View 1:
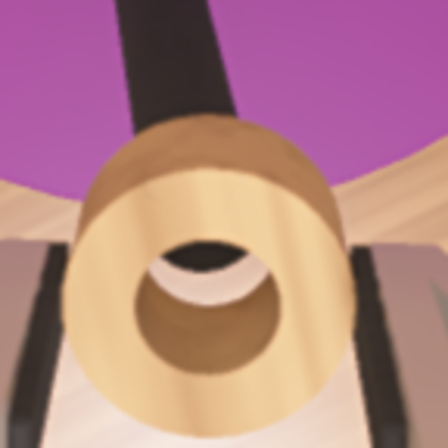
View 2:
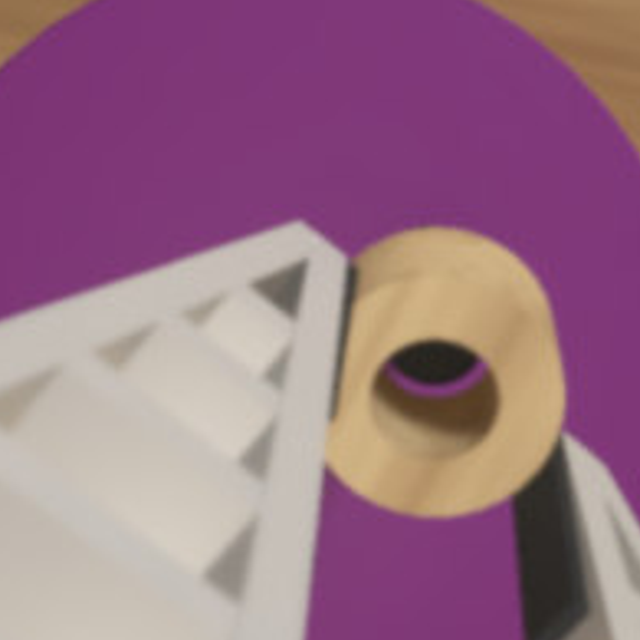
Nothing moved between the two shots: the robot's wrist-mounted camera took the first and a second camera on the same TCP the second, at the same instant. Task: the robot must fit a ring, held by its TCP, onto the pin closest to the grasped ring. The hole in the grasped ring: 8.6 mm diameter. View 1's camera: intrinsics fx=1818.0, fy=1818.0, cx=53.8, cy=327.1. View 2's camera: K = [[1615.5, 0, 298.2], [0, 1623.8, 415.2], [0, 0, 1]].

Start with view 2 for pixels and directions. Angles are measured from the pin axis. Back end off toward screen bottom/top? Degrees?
Toward screen bottom, 11°
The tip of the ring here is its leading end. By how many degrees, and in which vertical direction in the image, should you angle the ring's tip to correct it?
11° down
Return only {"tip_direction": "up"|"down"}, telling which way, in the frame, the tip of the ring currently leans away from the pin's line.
{"tip_direction": "up"}
